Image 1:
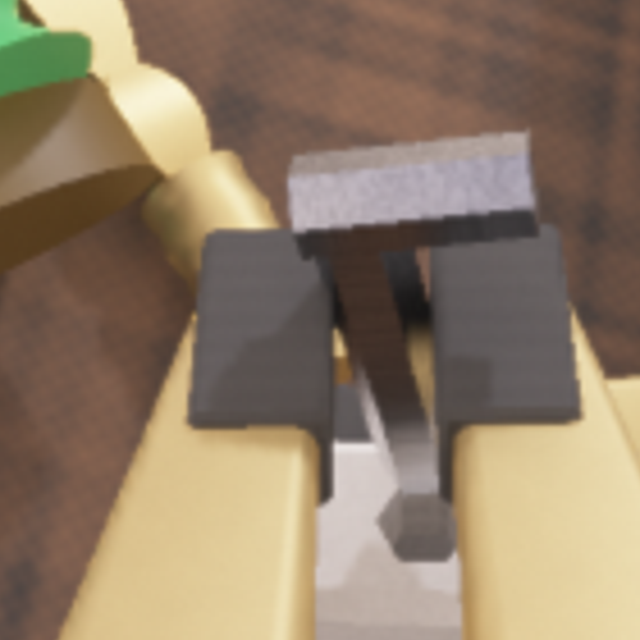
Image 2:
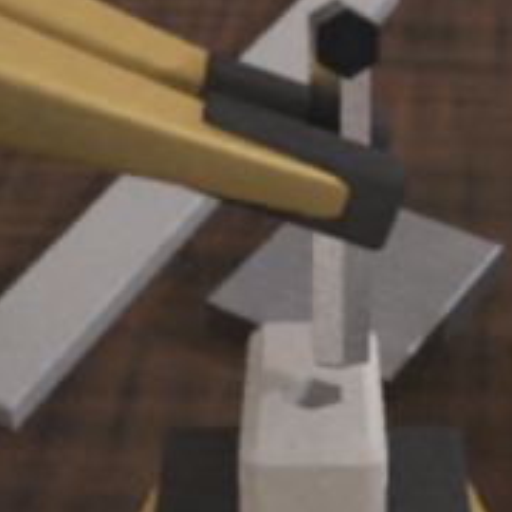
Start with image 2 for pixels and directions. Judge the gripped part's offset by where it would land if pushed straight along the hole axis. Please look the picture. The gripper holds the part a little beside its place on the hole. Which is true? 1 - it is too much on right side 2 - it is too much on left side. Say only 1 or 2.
1
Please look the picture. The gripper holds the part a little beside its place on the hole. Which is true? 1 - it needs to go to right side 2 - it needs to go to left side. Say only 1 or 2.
2
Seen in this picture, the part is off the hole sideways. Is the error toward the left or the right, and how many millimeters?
Toward the right, 3 mm
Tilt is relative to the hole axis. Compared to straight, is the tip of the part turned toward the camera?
Yes
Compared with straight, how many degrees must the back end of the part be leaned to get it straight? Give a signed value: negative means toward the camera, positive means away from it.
-8°
